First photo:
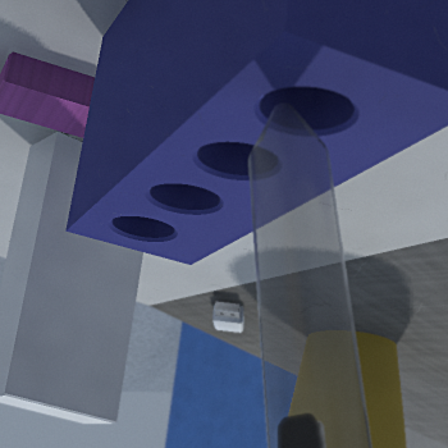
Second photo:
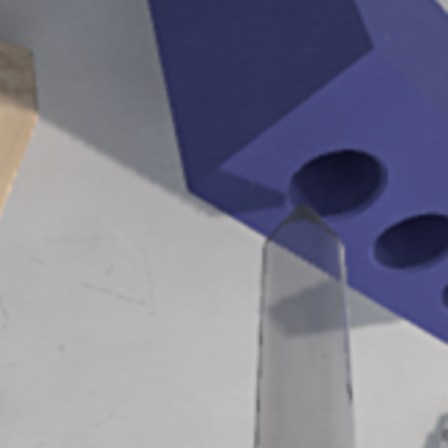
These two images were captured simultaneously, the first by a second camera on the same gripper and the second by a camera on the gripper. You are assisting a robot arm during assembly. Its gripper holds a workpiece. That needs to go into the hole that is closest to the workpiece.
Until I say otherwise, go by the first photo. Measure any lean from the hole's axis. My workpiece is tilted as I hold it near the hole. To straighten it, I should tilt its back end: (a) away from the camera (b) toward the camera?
a
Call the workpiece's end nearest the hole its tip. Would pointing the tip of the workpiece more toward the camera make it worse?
No
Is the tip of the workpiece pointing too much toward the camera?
No
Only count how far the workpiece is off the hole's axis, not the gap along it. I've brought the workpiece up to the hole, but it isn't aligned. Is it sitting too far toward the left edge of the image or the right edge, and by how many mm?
The left edge, 3.4 mm
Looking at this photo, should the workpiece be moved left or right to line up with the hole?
It should be moved right.
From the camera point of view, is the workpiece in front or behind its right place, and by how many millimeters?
In front, 4.6 mm
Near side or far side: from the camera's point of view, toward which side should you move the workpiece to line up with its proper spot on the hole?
Far side
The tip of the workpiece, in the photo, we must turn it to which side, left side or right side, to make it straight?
right
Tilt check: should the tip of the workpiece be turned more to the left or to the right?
right
